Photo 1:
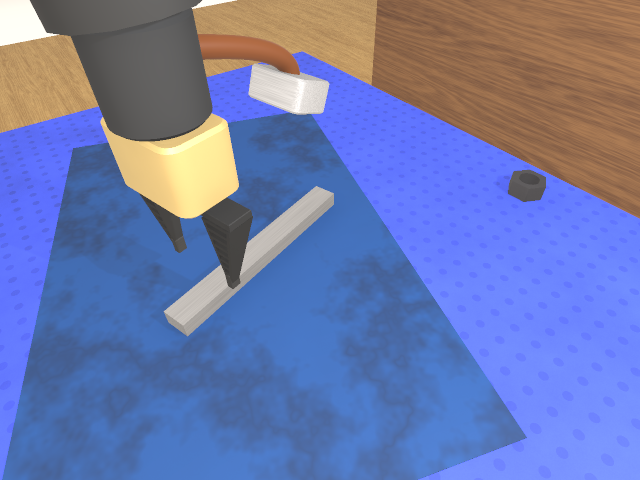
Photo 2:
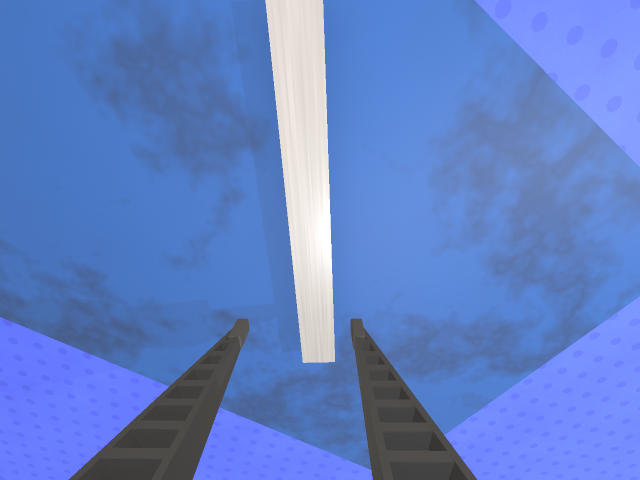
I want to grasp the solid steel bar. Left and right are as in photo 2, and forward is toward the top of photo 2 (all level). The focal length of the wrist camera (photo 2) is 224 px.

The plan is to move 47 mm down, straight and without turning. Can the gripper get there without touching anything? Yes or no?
No

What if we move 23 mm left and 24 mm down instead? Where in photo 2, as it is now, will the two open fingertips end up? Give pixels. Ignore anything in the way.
(226, 298) and (311, 297)

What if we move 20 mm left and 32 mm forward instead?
(203, 274) and (314, 273)
